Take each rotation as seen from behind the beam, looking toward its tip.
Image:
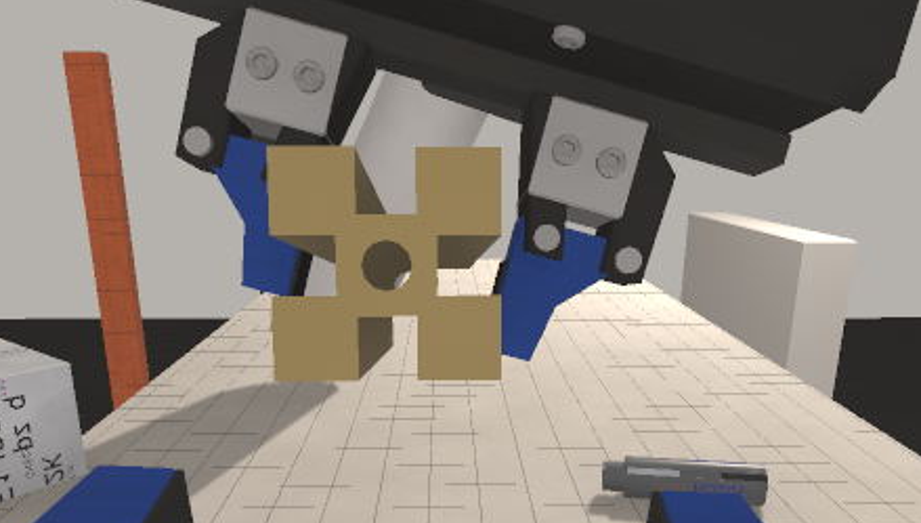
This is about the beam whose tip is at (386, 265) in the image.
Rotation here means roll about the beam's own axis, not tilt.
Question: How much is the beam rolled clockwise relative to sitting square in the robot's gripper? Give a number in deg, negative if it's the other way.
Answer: 15.1

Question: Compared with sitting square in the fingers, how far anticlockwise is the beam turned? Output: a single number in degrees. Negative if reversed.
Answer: -15.1
